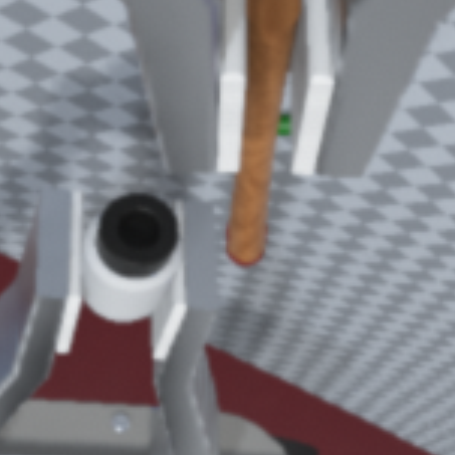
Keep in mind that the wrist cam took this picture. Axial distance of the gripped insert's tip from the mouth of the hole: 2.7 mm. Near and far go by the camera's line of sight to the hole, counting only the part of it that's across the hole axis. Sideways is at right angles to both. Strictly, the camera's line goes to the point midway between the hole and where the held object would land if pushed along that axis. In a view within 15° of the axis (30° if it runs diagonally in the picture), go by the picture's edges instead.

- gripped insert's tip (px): (245, 249)
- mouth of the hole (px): (139, 228)
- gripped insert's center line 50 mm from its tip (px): (264, 72)
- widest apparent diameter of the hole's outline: 43 px
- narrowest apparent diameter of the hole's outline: 38 px
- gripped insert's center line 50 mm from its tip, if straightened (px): (351, 82)
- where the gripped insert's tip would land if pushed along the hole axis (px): (241, 255)

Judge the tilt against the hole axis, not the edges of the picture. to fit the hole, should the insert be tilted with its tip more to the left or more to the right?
left

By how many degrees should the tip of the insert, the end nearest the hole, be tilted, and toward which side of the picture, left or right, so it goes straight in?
9.6° to the left
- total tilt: 10.2°
